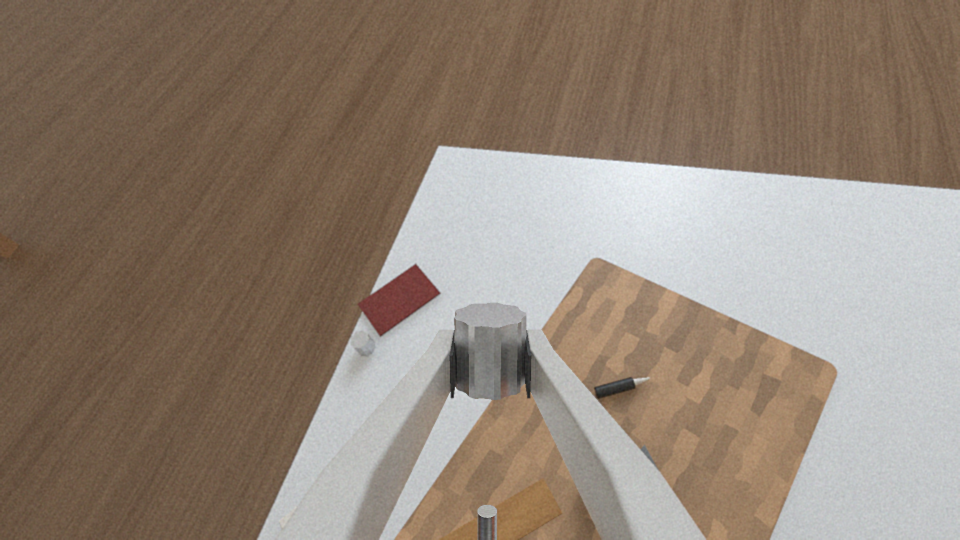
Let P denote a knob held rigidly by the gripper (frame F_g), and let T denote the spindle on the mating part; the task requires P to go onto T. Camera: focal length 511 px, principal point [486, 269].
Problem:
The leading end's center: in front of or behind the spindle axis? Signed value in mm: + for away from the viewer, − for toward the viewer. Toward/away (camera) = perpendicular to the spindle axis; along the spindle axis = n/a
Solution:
0.9
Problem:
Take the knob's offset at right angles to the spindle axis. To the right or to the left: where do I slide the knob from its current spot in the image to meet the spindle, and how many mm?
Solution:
To the left, 0.9 mm
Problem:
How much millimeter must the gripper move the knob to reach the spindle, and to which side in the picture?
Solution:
0.9 mm to the left
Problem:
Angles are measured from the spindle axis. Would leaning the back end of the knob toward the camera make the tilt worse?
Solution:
Yes
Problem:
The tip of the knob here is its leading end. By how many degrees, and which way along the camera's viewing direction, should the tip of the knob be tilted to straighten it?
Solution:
4.1° toward the camera
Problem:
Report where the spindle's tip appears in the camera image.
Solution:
[487, 511]
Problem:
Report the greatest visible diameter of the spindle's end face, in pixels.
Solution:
20
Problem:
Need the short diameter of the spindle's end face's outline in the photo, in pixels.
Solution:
13
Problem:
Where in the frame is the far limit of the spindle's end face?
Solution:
[487, 504]
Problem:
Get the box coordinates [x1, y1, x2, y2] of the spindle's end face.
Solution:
[477, 504, 497, 517]
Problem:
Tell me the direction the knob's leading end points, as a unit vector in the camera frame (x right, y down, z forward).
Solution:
[0.00, 0.97, 0.26]
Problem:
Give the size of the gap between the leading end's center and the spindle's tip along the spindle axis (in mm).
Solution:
46.1
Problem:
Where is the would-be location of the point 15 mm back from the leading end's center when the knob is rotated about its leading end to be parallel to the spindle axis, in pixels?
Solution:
[489, 339]
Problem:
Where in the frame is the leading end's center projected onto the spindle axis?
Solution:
[487, 384]
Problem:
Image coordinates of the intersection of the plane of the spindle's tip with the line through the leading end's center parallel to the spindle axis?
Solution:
[489, 509]
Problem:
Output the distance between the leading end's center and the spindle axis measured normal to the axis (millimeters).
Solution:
1.3
